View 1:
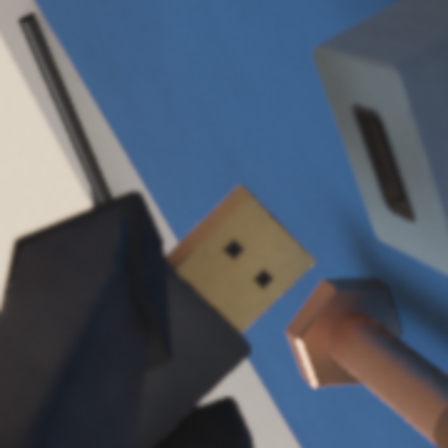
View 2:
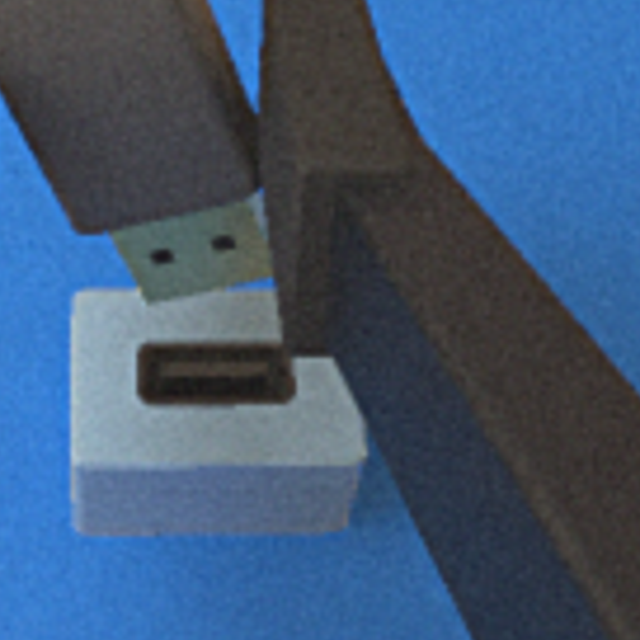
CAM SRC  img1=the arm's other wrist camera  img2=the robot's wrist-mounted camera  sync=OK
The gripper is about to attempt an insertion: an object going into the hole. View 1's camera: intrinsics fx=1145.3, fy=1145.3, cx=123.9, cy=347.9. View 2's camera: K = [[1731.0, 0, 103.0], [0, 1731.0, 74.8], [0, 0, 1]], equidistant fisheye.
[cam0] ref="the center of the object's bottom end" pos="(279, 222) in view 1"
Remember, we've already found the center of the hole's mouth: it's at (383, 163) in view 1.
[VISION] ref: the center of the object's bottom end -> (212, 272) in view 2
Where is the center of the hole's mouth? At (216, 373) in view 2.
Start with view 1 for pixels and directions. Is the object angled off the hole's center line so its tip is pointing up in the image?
yes
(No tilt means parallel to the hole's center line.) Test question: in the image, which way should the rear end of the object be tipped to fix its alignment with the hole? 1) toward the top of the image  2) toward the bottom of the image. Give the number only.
1
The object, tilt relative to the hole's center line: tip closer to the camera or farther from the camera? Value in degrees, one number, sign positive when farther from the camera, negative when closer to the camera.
-16
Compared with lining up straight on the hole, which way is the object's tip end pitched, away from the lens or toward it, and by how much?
Toward the lens, 16°
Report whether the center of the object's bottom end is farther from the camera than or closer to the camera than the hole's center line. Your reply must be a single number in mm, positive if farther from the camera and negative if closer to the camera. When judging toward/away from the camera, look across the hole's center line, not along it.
2
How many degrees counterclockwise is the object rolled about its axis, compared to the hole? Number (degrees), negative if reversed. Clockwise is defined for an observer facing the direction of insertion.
0
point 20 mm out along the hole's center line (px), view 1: (232, 249)
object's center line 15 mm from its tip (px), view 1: (184, 314)
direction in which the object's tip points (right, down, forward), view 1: [0.71, -0.69, -0.16]
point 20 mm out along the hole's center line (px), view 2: (229, 247)
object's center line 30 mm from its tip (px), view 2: (91, 17)
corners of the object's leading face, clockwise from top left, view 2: (146, 268), (279, 238), (281, 277), (146, 307)
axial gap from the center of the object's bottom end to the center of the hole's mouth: 13 mm
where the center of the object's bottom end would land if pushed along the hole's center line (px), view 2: (205, 352)
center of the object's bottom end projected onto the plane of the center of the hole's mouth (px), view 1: (376, 166)
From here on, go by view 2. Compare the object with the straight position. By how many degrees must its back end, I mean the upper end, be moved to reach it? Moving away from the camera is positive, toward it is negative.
-5°
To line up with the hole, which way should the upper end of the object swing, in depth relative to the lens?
Toward the lens
